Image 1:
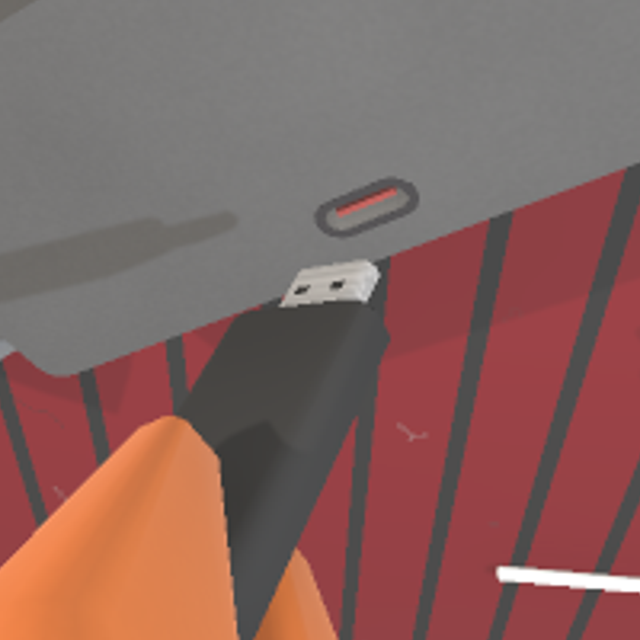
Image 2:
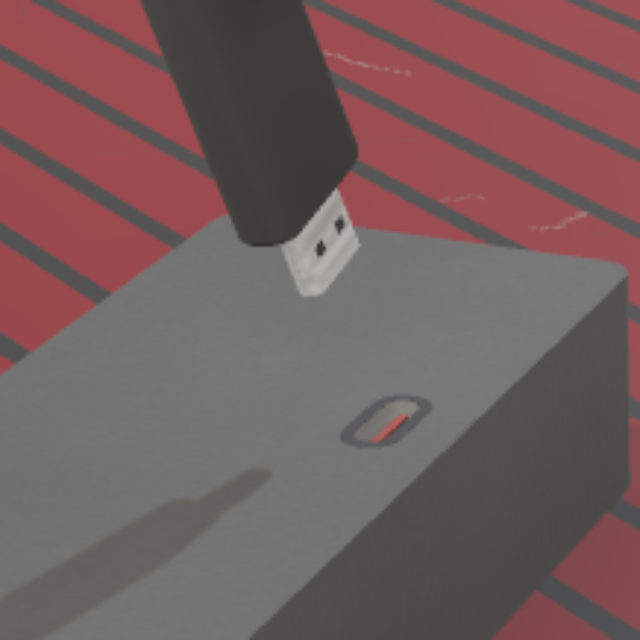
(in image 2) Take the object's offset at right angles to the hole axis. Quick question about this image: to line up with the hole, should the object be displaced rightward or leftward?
It should be displaced rightward.
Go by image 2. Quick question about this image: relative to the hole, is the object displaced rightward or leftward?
It's displaced leftward.
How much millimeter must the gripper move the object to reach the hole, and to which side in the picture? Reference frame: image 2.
4.0 mm to the right
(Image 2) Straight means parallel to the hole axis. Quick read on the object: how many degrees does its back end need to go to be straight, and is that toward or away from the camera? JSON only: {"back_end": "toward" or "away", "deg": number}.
{"back_end": "away", "deg": 7}
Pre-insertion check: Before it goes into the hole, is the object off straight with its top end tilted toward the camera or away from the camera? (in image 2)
Its top end is tilted 7° toward the camera.
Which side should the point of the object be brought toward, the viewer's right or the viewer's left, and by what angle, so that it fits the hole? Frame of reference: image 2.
The viewer's left, 16°
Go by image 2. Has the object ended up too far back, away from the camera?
Yes
